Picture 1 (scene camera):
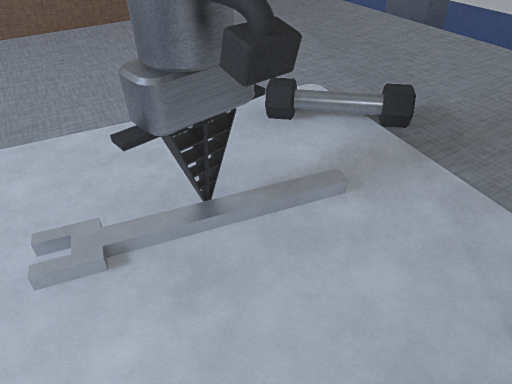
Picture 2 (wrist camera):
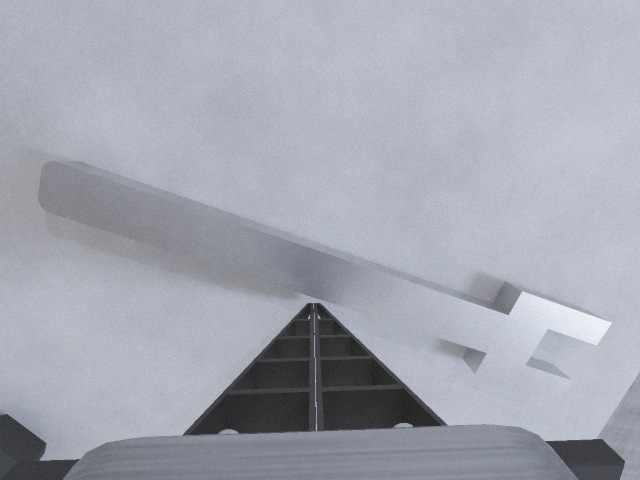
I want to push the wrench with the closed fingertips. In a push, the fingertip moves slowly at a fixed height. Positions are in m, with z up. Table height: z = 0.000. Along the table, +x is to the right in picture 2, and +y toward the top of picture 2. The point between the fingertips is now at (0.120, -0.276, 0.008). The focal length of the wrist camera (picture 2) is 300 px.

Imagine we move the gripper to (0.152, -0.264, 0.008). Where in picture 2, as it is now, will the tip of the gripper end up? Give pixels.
(379, 283)

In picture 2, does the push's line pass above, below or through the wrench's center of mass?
Through it

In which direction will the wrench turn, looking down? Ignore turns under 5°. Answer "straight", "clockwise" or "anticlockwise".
straight

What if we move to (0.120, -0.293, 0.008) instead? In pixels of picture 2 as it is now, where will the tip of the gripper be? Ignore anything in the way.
(314, 338)
